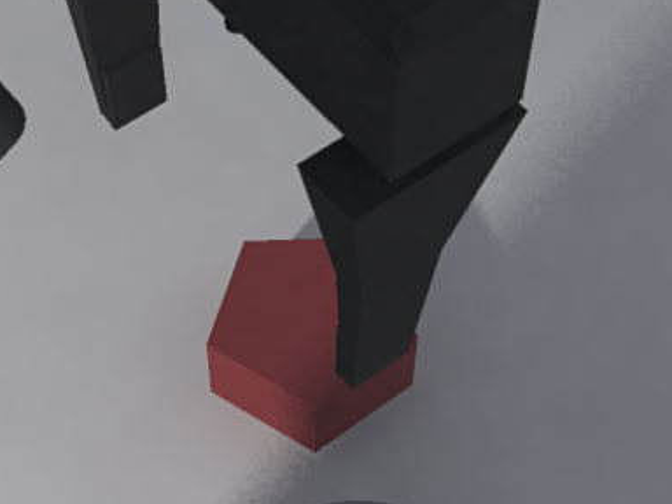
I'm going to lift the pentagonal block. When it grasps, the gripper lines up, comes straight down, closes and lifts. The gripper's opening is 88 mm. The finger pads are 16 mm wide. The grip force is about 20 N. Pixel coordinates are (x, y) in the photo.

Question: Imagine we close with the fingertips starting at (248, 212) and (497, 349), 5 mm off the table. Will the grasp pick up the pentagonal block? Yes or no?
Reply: No
